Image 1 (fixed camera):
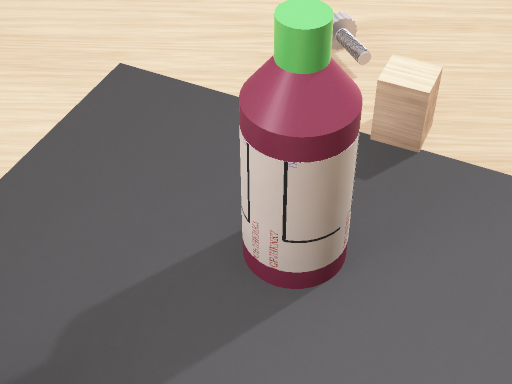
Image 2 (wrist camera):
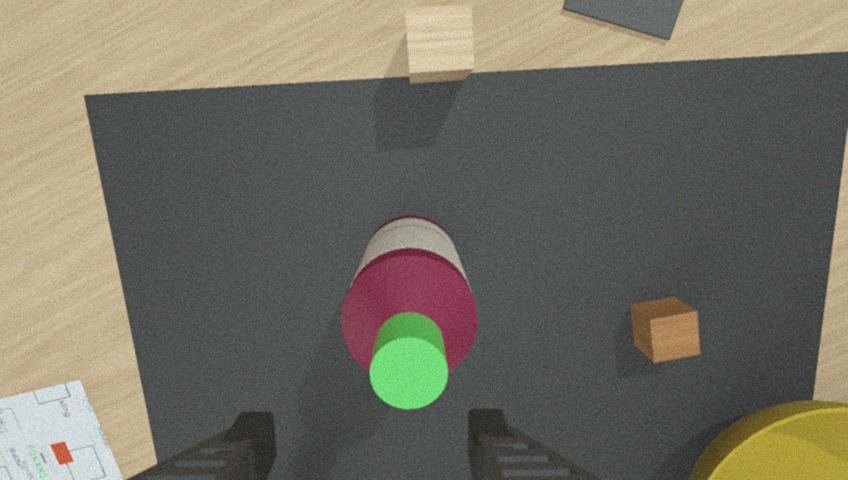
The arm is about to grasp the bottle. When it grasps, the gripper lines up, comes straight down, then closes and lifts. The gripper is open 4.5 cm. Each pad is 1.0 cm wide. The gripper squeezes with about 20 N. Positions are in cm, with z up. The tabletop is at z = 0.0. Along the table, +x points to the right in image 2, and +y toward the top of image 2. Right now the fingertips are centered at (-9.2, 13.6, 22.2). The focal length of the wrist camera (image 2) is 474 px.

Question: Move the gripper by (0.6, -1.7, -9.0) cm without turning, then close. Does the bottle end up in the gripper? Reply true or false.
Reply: true
